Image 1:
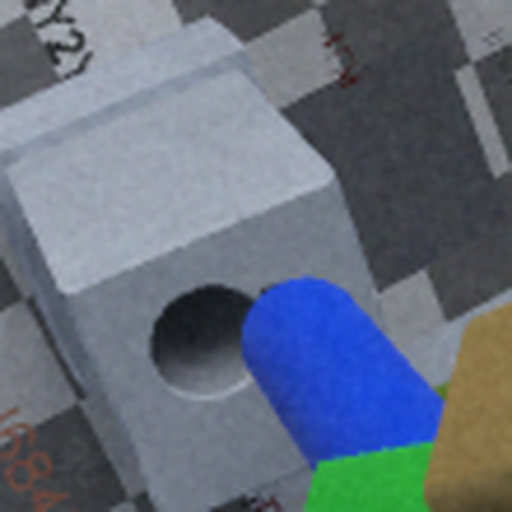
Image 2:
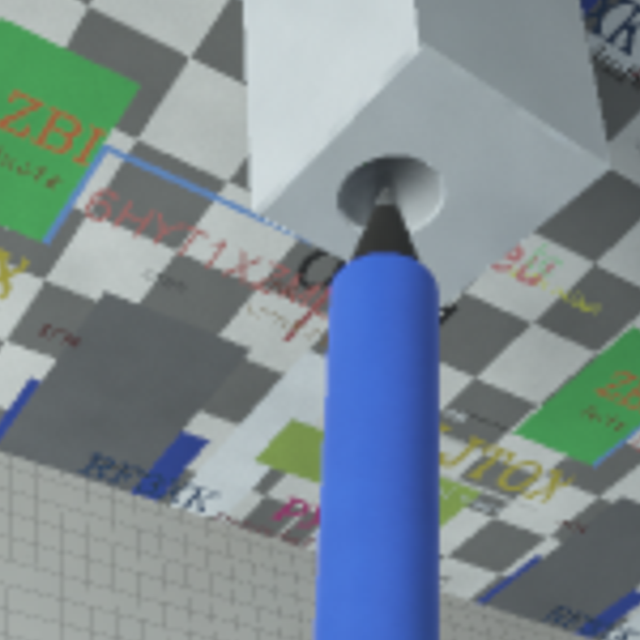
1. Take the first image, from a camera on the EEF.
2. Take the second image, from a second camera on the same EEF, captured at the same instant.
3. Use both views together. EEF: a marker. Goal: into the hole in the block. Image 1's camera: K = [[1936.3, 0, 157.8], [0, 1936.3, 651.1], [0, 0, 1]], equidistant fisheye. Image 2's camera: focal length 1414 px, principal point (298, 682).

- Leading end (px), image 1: (266, 290)
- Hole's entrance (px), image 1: (209, 342)
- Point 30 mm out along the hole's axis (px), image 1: (265, 436)
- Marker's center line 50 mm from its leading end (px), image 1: (365, 420)
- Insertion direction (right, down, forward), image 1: [-0.21, -0.53, 0.83]
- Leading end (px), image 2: (386, 191)
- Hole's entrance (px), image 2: (390, 197)
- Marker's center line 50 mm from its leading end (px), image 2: (380, 457)
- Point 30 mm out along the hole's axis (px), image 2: (405, 345)
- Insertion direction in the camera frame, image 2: [-0.04, -0.90, 0.44]
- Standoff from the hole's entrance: 11.5 mm
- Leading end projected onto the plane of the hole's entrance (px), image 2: (381, 135)
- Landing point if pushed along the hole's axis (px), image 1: (245, 260)
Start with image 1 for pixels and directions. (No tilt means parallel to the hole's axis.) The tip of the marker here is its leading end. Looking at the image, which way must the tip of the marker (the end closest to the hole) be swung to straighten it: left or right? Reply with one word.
left
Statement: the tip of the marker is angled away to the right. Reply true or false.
true
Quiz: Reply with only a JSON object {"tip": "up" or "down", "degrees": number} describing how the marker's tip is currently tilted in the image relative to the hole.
{"tip": "down", "degrees": 5.5}
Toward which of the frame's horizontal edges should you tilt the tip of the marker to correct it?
Toward the top edge
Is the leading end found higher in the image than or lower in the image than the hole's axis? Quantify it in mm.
Higher, 11.9 mm
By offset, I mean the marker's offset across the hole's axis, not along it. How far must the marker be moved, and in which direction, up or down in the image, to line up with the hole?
11.9 mm down
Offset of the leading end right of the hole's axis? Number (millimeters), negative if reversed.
4.8
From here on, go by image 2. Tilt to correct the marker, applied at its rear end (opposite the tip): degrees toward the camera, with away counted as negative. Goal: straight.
-3.9°
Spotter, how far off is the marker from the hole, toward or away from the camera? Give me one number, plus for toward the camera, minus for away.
+12.8 mm
